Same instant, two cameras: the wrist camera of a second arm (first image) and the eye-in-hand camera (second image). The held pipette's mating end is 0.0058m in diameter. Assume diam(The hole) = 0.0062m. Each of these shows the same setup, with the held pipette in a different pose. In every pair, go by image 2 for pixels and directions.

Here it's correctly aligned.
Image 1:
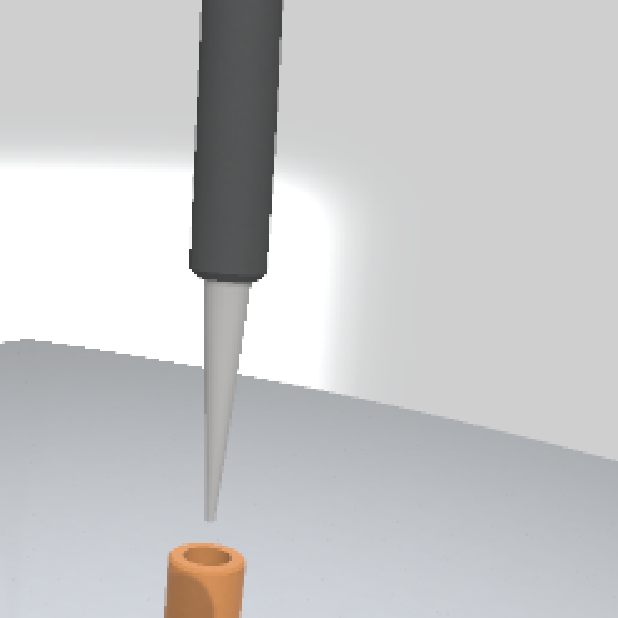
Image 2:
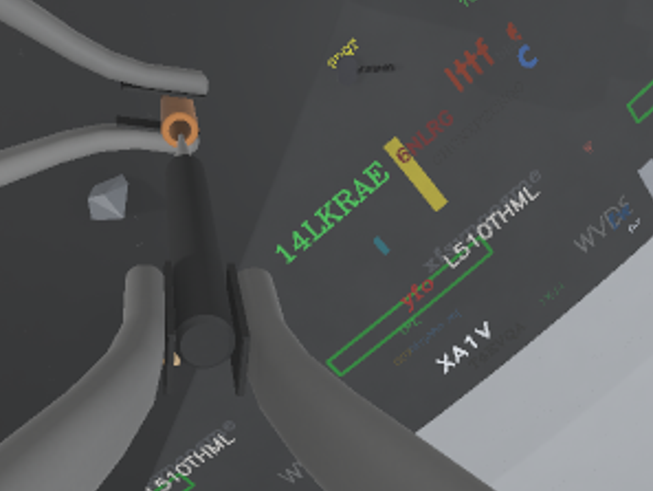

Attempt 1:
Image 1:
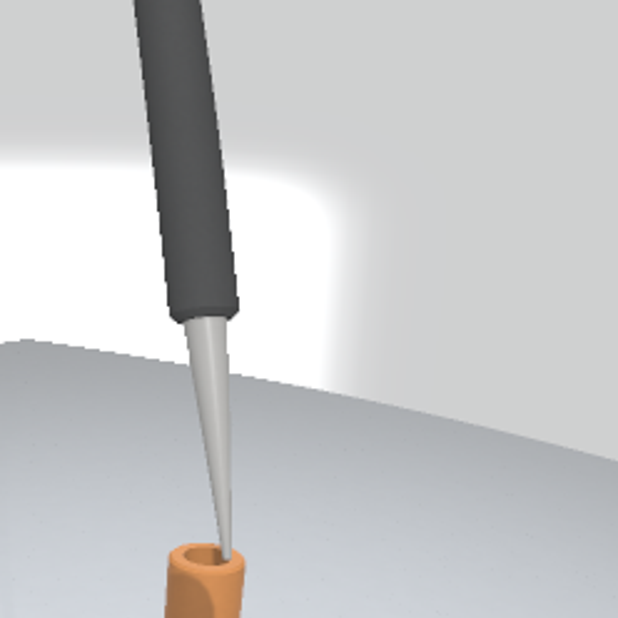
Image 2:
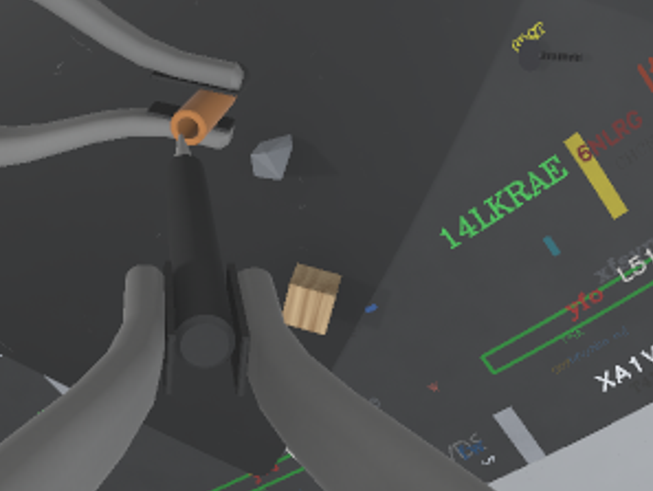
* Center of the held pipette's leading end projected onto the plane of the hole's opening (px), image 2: (181, 135)
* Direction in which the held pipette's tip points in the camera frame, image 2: [0.03, -0.40, 0.91]

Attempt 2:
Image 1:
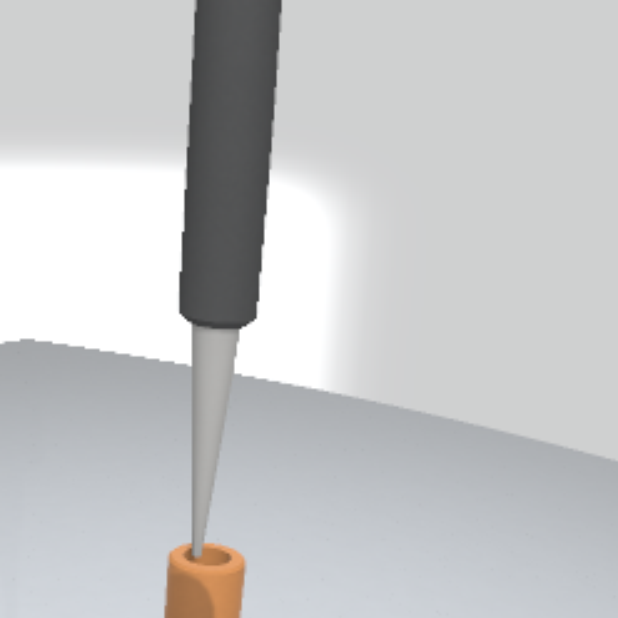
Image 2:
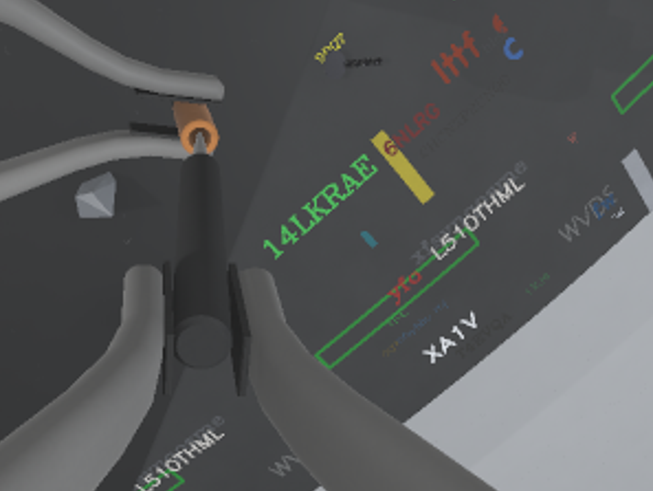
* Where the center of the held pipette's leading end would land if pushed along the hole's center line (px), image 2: (199, 133)
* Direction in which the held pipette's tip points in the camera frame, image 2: [0.08, -0.41, 0.91]

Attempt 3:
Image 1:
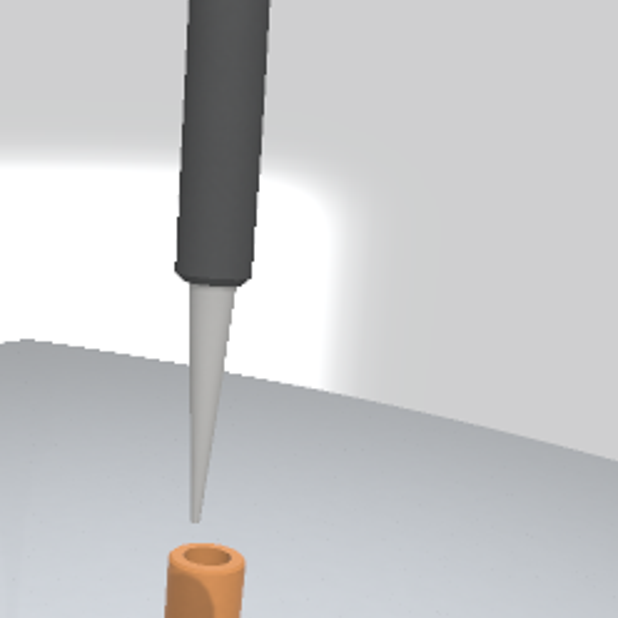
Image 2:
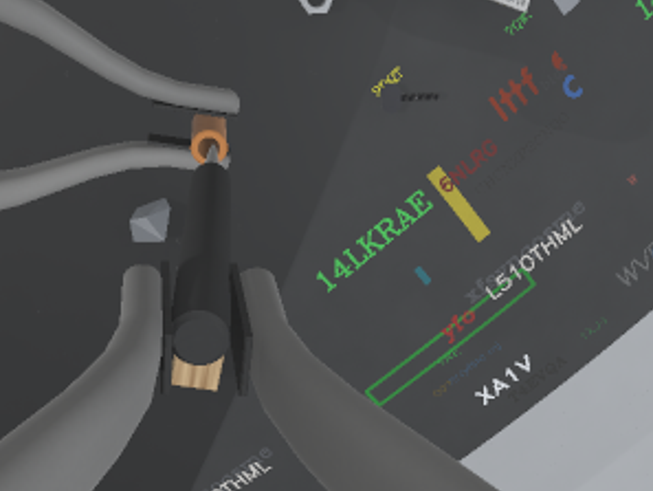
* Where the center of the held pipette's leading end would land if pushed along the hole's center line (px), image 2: (213, 142)
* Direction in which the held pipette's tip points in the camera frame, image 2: [0.12, -0.37, 0.92]
